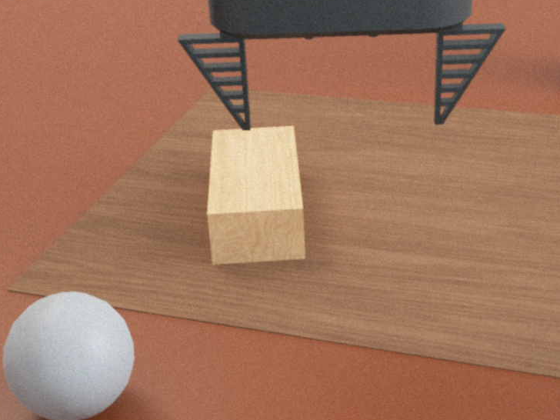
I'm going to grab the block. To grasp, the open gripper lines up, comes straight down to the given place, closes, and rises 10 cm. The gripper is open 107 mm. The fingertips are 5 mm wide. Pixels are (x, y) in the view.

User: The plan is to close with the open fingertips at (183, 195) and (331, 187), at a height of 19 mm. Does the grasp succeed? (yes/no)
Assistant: yes
